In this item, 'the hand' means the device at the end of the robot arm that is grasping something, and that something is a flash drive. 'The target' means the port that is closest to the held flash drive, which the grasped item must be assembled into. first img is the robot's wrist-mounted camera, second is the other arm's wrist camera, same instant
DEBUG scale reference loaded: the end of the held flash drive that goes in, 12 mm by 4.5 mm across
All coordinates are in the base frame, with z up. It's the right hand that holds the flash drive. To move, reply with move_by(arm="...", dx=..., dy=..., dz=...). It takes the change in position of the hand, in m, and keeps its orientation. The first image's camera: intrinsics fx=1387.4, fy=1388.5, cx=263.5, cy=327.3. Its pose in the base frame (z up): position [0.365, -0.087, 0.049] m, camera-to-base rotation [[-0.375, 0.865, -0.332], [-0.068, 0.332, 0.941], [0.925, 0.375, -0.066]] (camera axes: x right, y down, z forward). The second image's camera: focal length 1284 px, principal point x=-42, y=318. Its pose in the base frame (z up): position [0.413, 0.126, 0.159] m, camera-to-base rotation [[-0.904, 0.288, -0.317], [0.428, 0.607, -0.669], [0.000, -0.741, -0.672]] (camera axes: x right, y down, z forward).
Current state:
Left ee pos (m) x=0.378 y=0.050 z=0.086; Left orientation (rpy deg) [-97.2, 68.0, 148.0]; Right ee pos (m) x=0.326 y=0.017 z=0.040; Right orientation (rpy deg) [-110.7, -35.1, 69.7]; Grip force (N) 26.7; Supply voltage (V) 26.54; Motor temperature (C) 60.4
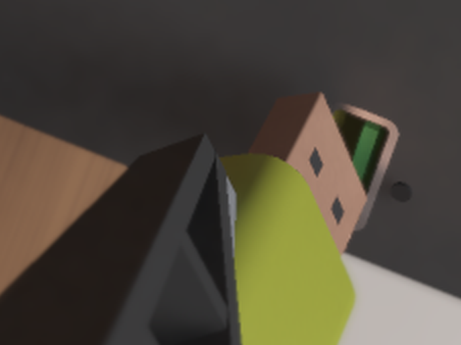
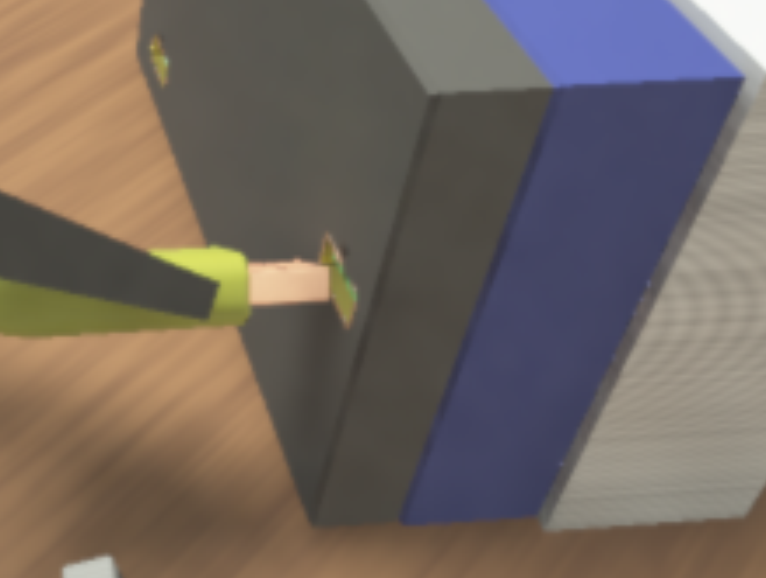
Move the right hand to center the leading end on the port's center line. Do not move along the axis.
move_by(arm="right", dx=0.001, dy=0.003, dz=0.002)
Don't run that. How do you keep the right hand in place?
move_by(arm="right", dx=0.000, dy=0.000, dz=0.000)
